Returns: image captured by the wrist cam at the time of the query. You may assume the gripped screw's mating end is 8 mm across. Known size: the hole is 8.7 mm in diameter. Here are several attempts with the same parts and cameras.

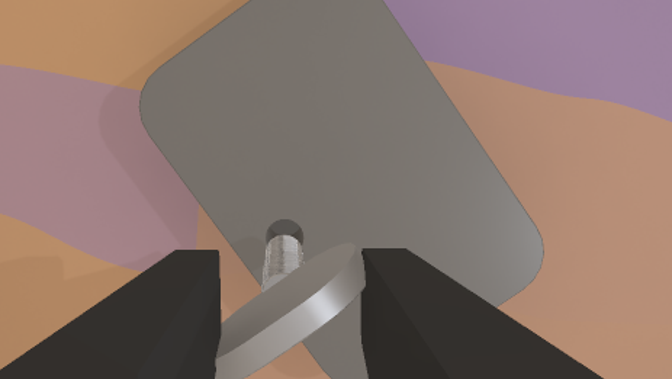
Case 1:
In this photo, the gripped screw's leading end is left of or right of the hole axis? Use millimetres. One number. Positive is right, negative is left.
0.0
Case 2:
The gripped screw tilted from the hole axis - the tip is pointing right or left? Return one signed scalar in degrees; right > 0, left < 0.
0
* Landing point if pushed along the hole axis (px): [284, 237]

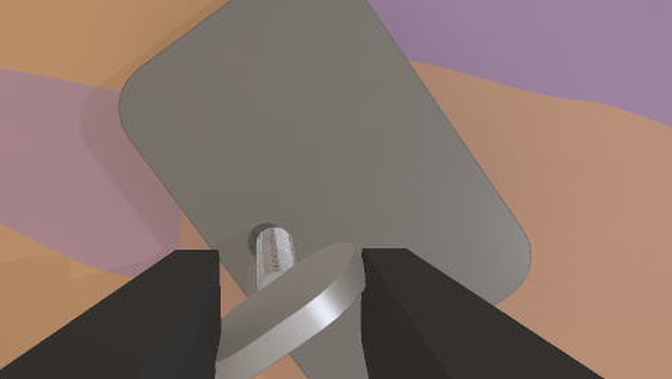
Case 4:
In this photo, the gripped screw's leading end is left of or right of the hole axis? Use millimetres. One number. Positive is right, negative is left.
1.9
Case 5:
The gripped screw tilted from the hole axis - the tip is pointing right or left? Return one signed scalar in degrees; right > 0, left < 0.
-2
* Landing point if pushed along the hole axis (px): [275, 234]

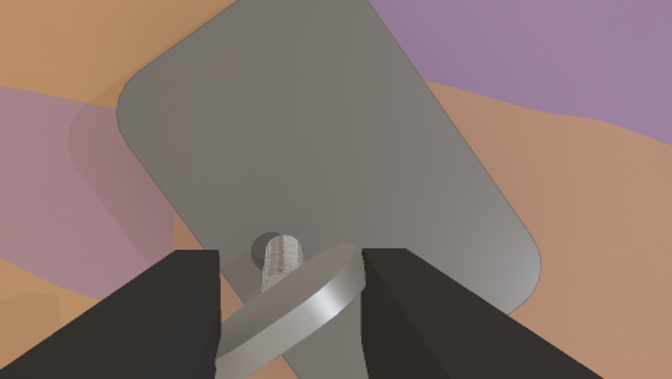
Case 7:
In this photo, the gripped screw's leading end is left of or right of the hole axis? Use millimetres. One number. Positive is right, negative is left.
2.7
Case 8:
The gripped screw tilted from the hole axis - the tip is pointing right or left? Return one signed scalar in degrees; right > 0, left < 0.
4
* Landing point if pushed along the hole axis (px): [283, 251]
